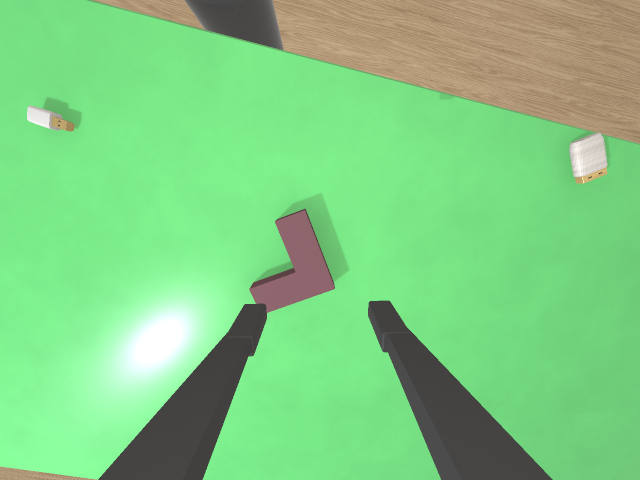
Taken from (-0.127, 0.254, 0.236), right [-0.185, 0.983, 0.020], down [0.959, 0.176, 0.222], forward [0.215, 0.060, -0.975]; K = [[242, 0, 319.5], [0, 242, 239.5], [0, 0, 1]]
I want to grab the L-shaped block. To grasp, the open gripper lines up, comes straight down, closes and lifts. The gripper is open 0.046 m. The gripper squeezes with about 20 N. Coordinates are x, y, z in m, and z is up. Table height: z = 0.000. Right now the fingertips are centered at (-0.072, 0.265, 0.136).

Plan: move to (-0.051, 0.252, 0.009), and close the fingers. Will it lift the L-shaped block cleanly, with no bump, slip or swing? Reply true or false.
false

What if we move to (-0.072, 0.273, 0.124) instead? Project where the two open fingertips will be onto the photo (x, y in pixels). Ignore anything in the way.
(285, 302) and (376, 299)

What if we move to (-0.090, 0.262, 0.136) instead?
(264, 273) and (369, 271)

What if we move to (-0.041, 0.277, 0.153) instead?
(275, 404) and (385, 400)

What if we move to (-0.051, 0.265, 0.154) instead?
(250, 383) and (365, 379)

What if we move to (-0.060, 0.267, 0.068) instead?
(284, 280) and (346, 278)

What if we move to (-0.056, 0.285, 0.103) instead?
(305, 313) and (381, 311)

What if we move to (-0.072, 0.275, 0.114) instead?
(291, 293) and (375, 291)

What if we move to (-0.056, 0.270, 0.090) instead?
(284, 299) and (354, 298)
